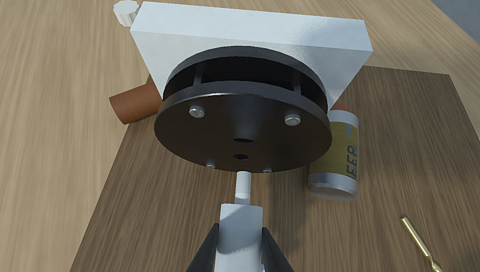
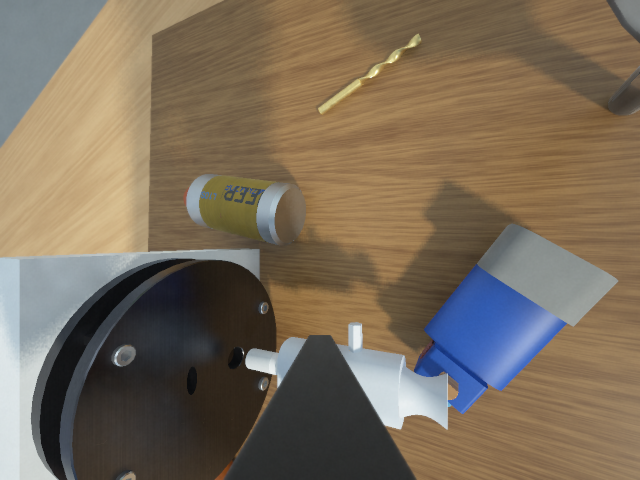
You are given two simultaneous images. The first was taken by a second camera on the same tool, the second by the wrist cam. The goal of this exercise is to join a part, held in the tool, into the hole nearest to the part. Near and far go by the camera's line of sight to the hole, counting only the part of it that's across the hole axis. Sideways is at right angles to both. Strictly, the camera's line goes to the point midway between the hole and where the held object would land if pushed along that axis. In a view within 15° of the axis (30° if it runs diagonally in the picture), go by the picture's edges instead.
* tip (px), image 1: (244, 173)
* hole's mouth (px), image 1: (241, 157)
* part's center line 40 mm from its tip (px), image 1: (238, 251)
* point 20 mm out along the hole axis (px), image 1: (238, 190)
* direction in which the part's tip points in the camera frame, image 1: [0.07, -0.90, 0.42]
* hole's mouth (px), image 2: (236, 357)
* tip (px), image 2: (251, 358)
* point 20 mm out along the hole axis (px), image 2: (271, 367)
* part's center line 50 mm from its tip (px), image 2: (363, 382)
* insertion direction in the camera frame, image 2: [-0.89, 0.00, 0.46]
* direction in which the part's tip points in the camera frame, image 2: [-0.91, 0.00, 0.42]
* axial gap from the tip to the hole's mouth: 10.2 mm
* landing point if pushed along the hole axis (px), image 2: (233, 353)
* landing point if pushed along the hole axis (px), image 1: (245, 156)

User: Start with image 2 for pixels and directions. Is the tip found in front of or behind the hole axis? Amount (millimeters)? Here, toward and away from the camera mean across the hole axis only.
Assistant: in front, 2.5 mm

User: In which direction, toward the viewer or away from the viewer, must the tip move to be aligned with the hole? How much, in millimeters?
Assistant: away, 2.5 mm

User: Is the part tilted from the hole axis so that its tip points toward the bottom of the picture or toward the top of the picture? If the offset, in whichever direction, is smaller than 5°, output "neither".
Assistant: neither

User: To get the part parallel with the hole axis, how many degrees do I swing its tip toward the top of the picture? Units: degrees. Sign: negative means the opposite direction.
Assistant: 1

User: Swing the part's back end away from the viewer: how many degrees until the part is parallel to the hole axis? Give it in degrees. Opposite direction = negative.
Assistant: -2

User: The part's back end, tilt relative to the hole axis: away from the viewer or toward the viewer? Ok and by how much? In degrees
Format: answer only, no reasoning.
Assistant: away, 2°

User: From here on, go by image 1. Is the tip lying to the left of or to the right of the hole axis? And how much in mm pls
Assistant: right, 2.4 mm

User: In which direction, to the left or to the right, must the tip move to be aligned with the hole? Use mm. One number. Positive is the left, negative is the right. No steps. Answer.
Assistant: 2.4
